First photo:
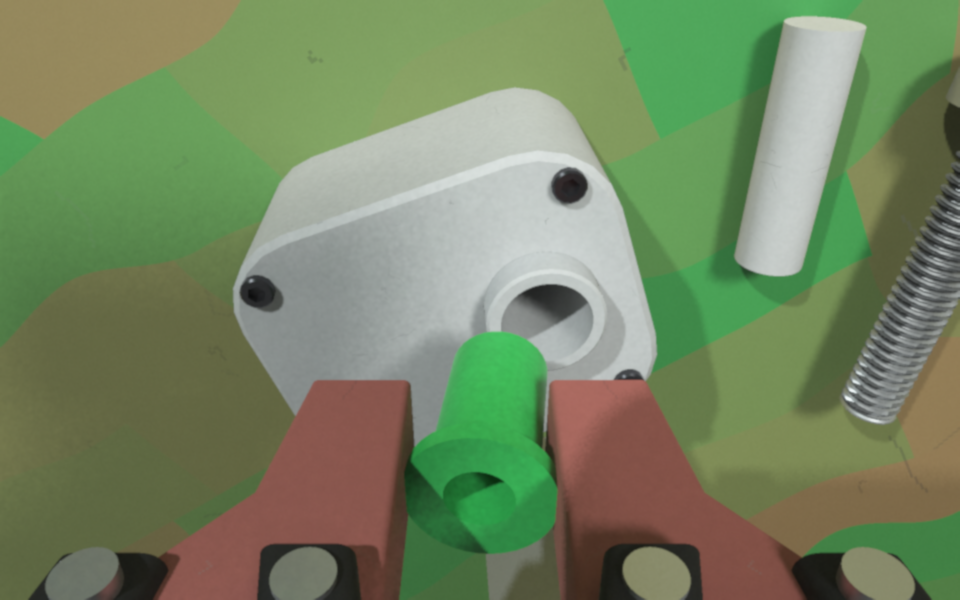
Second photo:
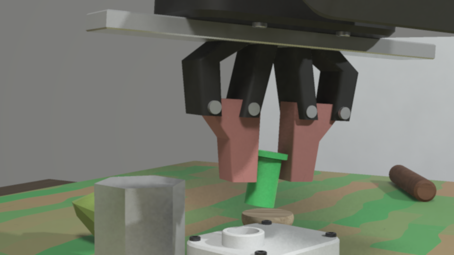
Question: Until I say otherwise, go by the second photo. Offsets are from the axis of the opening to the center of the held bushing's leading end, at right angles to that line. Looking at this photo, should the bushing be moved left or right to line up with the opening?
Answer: It should be moved left.
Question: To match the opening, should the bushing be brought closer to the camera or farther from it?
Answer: Closer
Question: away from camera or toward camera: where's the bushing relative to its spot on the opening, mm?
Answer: away from camera, 3.7 mm
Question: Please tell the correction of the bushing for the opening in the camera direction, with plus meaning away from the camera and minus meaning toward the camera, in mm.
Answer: -3.7 mm
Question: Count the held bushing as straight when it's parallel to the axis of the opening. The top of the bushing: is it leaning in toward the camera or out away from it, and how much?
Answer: Out away from the camera, 4.9 degrees
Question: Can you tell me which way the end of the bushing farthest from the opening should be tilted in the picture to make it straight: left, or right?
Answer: Left
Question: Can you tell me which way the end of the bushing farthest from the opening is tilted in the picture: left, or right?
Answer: Right
